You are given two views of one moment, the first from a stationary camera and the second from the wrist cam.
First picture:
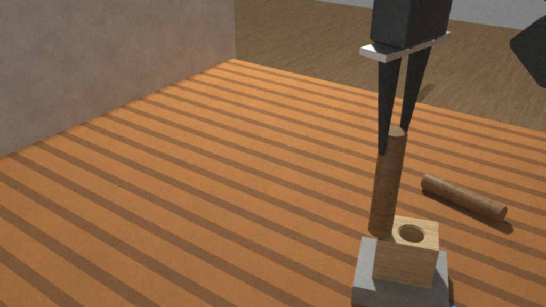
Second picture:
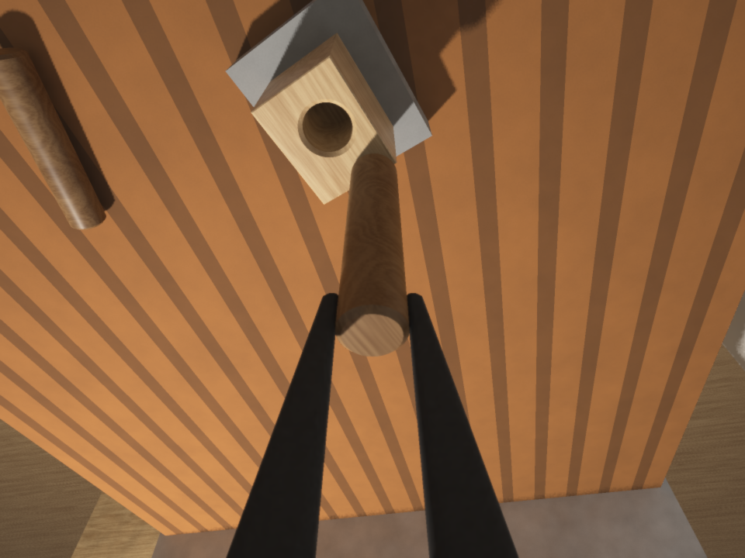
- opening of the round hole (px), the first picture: [412, 233]
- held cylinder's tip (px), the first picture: [379, 231]
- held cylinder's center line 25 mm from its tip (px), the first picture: [382, 211]
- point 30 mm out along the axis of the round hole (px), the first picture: [416, 208]
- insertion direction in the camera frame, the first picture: [0.00, 0.87, 0.50]
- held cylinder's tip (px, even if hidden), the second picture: [374, 173]
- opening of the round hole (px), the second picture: [327, 129]
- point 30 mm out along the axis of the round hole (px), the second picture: [321, 156]
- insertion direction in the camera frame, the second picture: [0.00, -0.64, 0.77]
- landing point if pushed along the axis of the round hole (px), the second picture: [374, 173]
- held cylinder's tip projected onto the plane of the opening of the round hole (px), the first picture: [379, 232]
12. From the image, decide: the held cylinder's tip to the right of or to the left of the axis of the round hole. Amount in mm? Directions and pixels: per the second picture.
24.6 mm right
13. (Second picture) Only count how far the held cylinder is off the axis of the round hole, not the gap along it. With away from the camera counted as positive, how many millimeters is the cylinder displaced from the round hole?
19.7 mm
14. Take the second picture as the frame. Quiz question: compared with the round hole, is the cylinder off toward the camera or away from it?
Away from it
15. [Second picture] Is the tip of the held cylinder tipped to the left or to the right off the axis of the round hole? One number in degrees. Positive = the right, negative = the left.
0
